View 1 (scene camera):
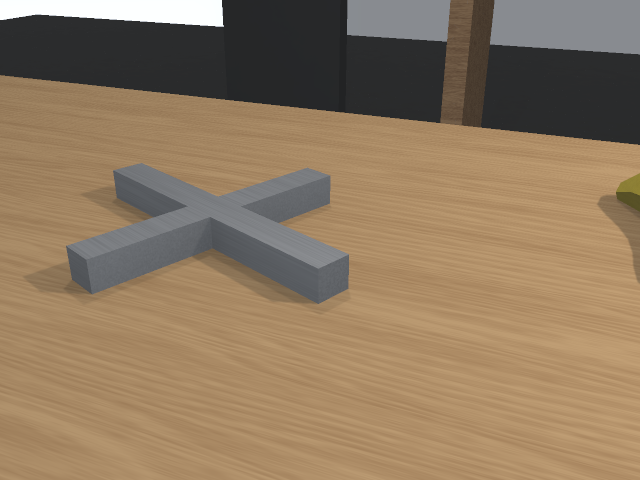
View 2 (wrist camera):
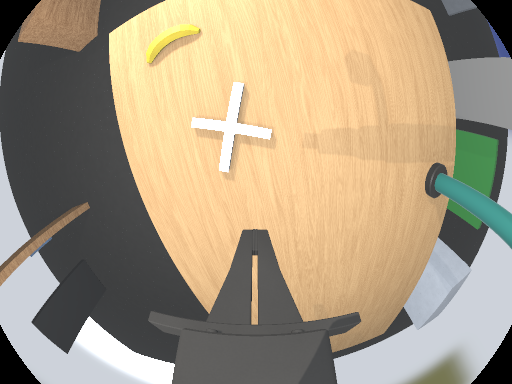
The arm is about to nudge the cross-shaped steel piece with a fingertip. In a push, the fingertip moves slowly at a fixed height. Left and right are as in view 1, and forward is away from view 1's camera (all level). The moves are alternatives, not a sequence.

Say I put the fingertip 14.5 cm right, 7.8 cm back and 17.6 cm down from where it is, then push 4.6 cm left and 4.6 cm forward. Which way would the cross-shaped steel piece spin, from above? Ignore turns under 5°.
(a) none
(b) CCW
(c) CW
a

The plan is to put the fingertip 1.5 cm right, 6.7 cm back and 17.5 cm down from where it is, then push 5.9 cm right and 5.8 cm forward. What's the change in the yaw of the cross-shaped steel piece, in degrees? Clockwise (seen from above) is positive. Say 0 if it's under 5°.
0

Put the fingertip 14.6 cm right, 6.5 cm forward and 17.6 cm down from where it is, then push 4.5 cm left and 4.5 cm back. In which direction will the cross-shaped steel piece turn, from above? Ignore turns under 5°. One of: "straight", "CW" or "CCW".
straight

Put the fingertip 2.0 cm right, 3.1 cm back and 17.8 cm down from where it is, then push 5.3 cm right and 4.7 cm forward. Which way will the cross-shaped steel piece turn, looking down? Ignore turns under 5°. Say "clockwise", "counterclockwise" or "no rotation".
clockwise

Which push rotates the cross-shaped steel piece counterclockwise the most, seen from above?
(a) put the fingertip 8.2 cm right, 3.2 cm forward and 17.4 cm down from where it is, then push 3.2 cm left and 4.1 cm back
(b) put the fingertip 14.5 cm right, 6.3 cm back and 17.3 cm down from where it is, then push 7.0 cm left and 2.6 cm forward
(a)

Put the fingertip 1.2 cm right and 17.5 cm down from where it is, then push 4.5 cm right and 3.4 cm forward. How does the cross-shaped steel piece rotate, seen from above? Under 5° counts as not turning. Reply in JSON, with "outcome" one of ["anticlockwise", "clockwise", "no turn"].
{"outcome": "clockwise"}
